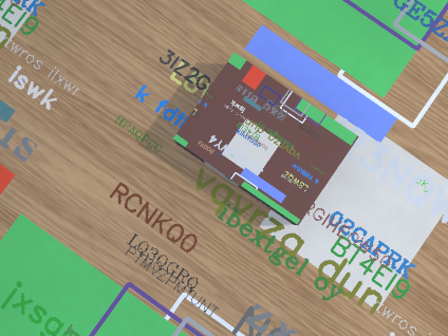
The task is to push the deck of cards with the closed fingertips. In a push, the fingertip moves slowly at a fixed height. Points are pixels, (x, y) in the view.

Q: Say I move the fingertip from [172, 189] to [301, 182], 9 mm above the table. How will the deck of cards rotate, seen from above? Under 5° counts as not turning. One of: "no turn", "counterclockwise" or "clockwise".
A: counterclockwise
